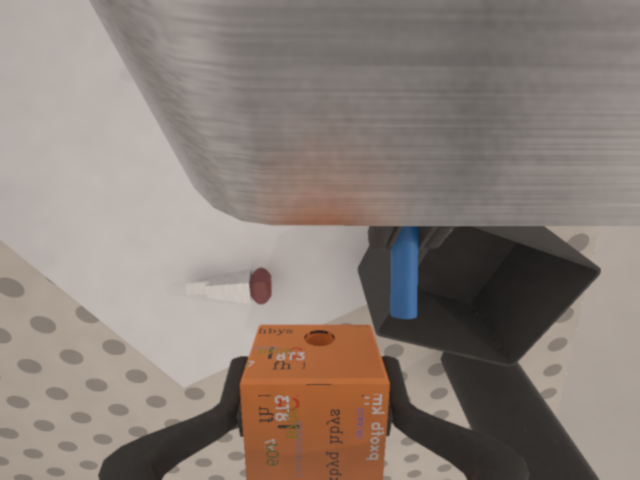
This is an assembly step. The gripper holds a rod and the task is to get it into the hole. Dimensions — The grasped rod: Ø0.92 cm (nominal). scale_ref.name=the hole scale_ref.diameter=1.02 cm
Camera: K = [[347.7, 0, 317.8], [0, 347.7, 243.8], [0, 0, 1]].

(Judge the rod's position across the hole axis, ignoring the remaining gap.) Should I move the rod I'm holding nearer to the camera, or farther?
I should move it nearer.

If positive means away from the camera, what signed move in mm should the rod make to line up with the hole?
-17 mm

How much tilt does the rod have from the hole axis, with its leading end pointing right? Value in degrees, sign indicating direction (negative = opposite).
2

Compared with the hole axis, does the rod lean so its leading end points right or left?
right

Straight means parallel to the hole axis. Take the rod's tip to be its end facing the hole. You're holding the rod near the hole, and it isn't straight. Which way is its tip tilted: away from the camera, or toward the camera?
toward

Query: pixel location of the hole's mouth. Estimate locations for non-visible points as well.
[319, 337]

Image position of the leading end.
[403, 315]

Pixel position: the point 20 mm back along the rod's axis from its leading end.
[404, 260]

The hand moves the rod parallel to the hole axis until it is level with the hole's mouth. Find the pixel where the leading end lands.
[403, 320]

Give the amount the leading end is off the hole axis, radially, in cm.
3.3
